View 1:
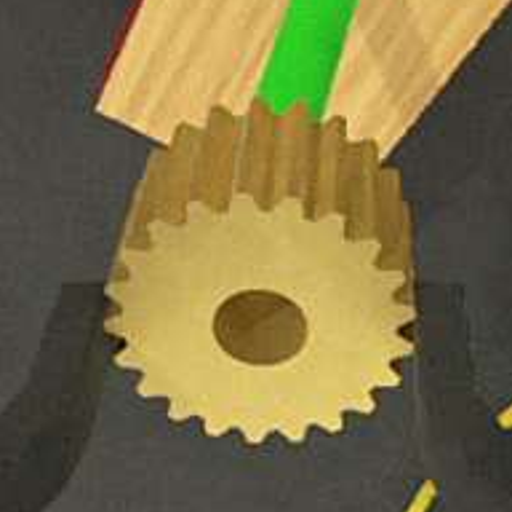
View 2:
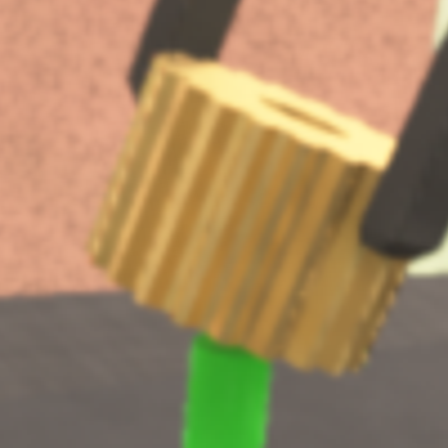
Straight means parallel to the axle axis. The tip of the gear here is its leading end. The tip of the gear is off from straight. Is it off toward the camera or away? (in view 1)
away

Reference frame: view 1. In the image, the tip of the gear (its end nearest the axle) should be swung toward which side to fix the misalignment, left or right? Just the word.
right

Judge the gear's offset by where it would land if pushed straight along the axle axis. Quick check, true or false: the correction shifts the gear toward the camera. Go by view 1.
True

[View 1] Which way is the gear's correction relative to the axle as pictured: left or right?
Left

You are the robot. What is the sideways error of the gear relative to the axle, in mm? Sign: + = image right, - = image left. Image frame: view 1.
+2.2 mm

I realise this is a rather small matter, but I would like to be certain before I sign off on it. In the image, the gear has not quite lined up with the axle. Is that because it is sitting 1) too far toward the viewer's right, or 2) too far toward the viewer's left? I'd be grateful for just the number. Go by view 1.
1
